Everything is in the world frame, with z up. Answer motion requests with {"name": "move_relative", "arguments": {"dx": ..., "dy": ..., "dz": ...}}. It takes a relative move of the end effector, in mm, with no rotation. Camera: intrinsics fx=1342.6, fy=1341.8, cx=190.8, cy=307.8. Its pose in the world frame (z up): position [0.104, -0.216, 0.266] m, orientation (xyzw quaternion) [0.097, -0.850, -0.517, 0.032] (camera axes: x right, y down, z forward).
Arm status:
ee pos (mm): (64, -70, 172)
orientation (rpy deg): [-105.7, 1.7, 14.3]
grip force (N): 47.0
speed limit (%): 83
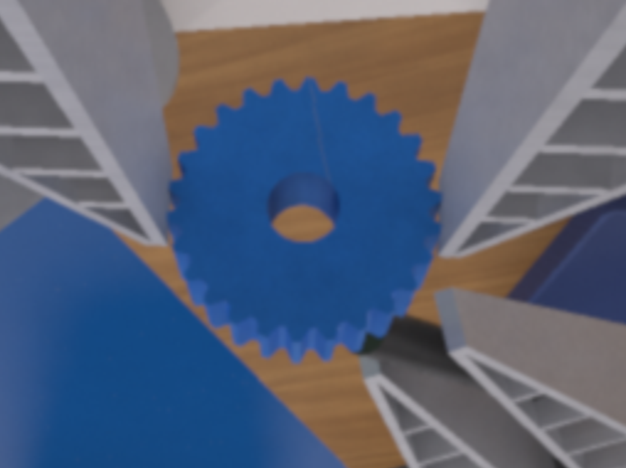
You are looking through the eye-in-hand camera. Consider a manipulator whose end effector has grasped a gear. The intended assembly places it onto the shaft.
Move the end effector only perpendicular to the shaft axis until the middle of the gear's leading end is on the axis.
{"name": "move_relative", "arguments": {"dx": 6, "dy": 9, "dz": 5}}
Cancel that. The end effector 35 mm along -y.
{"name": "move_relative", "arguments": {"dx": 0, "dy": -35, "dz": 0}}
